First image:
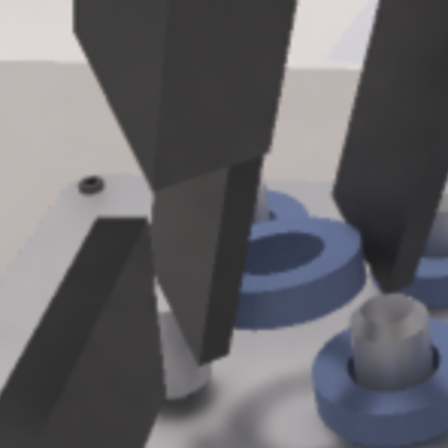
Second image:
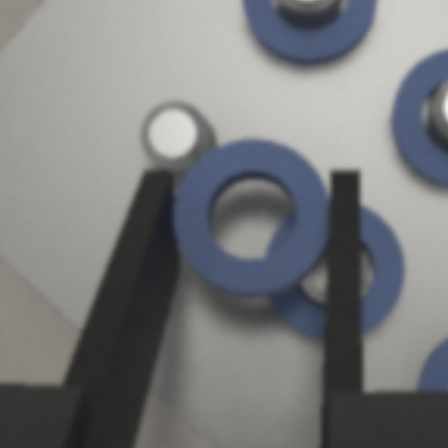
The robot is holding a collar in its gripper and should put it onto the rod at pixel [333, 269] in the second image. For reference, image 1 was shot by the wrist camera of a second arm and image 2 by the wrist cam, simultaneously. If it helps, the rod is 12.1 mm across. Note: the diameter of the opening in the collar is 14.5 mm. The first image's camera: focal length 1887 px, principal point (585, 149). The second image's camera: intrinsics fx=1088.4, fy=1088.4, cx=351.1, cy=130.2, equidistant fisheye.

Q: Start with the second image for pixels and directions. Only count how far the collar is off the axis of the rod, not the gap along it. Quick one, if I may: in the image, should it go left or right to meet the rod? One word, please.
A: right
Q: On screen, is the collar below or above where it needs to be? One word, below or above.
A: above
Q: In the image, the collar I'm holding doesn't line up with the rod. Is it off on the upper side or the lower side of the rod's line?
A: upper
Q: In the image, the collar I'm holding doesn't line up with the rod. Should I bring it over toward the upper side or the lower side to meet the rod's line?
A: lower
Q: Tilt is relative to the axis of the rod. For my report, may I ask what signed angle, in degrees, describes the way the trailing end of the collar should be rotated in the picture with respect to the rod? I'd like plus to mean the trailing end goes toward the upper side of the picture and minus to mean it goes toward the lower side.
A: -9°
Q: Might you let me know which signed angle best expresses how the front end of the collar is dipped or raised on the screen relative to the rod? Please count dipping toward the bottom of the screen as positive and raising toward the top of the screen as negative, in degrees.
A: +9°
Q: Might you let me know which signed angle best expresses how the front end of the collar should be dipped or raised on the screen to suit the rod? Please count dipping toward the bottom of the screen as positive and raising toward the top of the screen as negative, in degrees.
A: -9°
